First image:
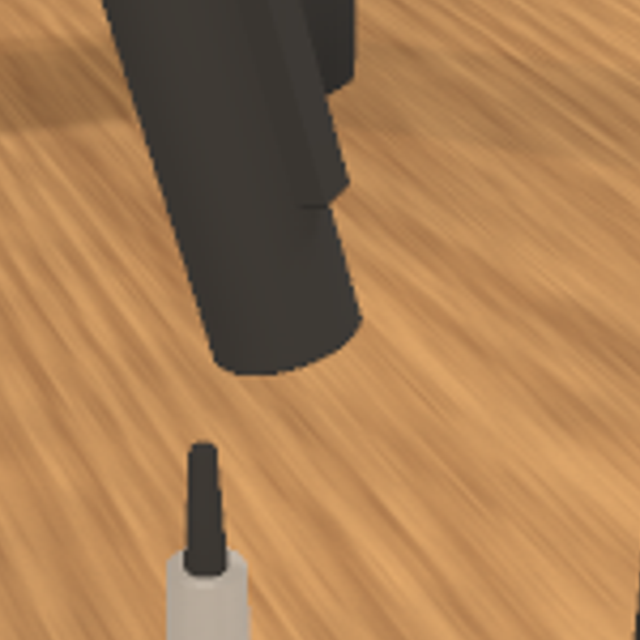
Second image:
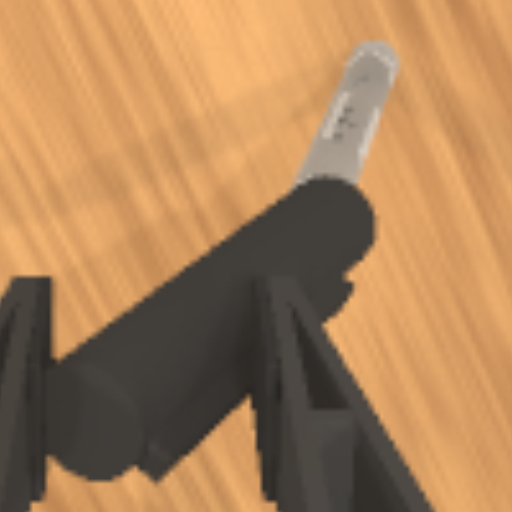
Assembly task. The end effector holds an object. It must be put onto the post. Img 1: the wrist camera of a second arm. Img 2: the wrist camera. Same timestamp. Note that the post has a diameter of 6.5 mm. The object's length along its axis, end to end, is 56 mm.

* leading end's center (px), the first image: x=287, y=340
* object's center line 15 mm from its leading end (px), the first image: x=232, y=153

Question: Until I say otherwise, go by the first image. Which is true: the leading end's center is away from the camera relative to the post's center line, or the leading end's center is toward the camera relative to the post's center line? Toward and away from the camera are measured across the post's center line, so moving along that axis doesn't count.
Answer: away

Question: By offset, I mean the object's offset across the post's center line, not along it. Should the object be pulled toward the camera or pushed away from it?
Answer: pulled
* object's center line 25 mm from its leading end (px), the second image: x=238, y=296
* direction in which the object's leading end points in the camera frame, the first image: [0.30, 0.85, 0.43]
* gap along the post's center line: 4.0 mm

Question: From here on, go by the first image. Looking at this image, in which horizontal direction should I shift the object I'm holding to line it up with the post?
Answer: To the left.

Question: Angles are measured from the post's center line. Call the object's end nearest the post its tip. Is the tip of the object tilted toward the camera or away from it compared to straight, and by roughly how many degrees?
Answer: Toward the camera, 2°
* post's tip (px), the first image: x=202, y=448
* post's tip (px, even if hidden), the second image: x=287, y=277
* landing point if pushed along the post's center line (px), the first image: x=288, y=388
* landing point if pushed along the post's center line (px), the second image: x=335, y=209
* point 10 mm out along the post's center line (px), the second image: x=273, y=311
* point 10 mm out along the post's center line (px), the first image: x=199, y=321
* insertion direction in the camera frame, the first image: [0.06, 0.87, 0.49]
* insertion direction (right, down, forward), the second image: [0.23, -0.37, 0.90]
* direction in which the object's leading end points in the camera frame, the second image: [0.47, -0.32, 0.82]

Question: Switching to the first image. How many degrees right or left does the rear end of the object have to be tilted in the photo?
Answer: 14° right.

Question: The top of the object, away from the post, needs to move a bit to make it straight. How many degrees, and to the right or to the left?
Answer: 14° to the right
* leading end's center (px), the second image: x=331, y=221
